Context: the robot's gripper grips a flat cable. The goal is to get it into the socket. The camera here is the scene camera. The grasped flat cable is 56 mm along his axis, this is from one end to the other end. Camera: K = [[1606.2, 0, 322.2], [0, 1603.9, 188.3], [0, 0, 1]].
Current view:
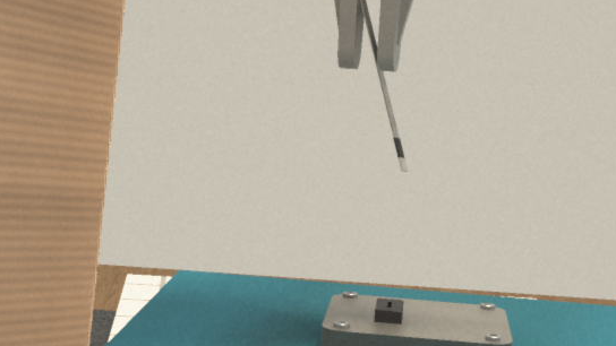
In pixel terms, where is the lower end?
x=404, y=171
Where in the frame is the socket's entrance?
x=389, y=304
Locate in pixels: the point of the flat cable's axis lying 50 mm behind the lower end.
x=364, y=6
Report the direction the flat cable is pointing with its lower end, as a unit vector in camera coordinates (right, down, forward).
[0.23, 0.97, -0.05]
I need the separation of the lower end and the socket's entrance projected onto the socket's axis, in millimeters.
39.5 mm
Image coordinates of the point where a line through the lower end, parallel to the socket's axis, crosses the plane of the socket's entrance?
x=394, y=303
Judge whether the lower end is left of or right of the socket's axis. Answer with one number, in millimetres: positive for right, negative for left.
1.3
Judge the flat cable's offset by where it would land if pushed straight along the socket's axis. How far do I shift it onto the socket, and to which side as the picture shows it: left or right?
1.3 mm to the left
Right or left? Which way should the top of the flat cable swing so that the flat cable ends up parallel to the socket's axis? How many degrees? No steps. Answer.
Right, 18°
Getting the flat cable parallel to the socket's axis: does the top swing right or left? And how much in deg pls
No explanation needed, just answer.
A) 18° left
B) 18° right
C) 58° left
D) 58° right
B
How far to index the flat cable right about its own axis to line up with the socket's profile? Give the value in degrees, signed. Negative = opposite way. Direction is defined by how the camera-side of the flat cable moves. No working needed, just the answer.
6
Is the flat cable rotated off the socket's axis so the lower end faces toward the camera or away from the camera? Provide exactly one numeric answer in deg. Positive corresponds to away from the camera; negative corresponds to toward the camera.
-9
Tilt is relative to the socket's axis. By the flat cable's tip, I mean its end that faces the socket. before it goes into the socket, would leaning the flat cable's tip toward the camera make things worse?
yes
